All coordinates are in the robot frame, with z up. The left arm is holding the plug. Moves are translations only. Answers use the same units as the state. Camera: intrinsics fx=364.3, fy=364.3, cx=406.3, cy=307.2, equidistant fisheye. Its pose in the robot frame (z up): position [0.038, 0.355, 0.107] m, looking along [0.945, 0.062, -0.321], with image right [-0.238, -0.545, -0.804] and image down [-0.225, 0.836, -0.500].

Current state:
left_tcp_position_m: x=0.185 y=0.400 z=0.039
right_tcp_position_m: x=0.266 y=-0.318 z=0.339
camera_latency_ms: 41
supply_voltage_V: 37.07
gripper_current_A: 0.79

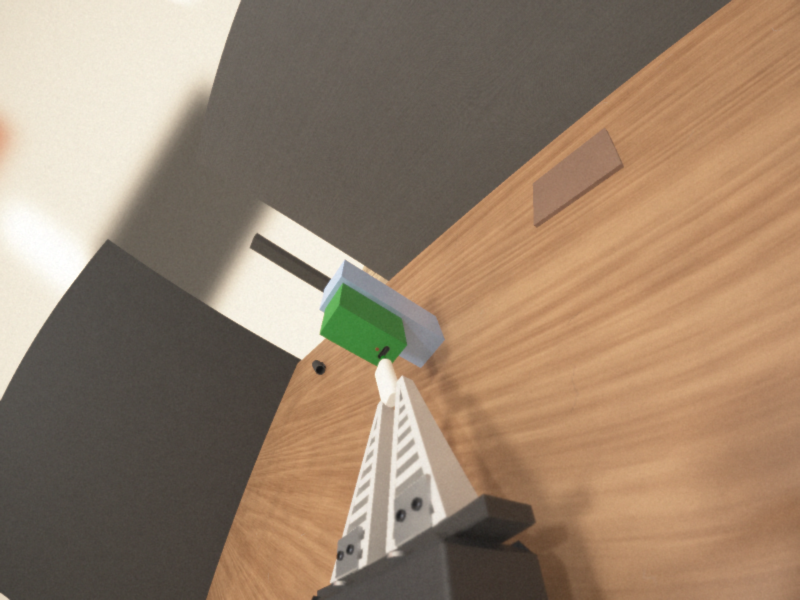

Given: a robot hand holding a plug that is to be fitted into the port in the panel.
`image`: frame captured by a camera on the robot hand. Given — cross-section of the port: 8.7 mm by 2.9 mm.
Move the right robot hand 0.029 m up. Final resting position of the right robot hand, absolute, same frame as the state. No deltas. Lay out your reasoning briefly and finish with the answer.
Now at x=0.266 y=-0.318 z=0.339
Move by x=0.000 y=0.000 z=0.029
x: 0.266 + 0.000 = 0.266
y: -0.318 + 0.000 = -0.318
z: 0.339 + 0.029 = 0.368
Final answer: x=0.266 y=-0.318 z=0.368
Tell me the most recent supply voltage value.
37.07 V
